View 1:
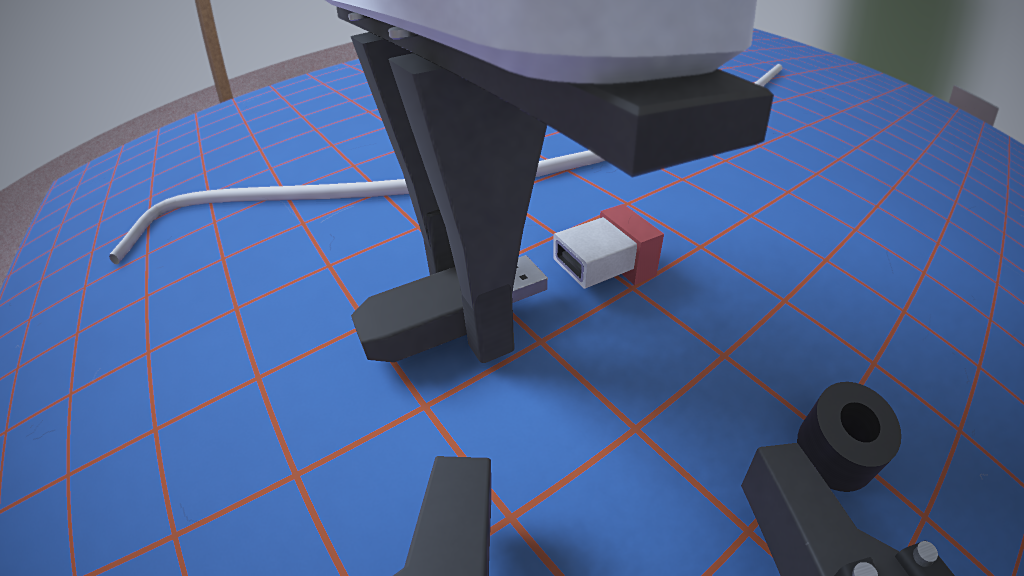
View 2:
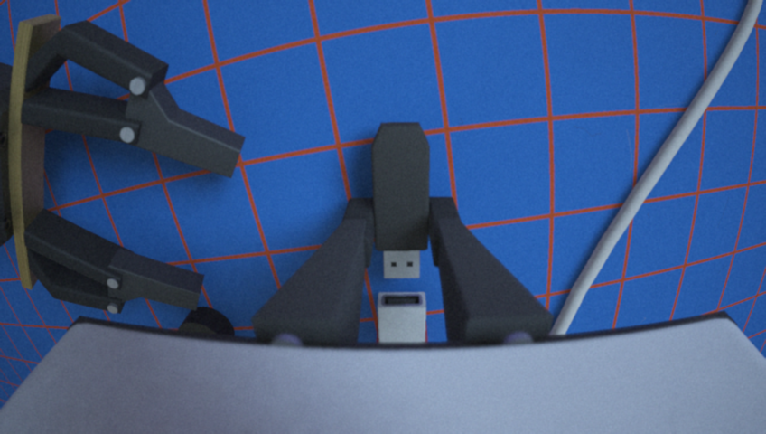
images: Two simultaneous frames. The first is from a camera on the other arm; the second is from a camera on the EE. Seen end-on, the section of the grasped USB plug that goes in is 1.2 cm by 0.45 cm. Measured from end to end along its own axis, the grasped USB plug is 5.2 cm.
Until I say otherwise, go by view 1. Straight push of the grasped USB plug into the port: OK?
Yes. It's lined up and straight, so guide it straight in.
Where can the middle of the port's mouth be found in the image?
(569, 260)
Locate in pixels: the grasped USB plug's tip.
(536, 271)
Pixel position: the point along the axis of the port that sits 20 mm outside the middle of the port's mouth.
(507, 283)
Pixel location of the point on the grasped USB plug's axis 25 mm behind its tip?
(454, 301)
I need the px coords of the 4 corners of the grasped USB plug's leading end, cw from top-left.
(526, 254), (548, 277), (548, 290), (526, 266)
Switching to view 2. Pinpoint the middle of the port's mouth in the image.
(401, 299)
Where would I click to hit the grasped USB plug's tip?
(401, 275)
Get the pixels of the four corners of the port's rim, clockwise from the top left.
(384, 296), (419, 295), (419, 303), (384, 304)
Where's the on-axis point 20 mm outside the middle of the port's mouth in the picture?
(401, 251)
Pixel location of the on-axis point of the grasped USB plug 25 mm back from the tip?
(401, 207)
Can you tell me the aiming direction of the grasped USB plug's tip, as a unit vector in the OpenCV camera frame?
[0.03, 0.91, 0.41]
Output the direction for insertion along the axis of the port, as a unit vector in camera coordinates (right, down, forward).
[0.03, 0.91, 0.40]
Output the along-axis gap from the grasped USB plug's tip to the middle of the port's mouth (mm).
10.7
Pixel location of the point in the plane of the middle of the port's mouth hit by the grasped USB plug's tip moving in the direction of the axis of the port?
(402, 300)
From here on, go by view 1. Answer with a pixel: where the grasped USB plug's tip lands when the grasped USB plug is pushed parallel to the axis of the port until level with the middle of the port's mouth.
(569, 259)
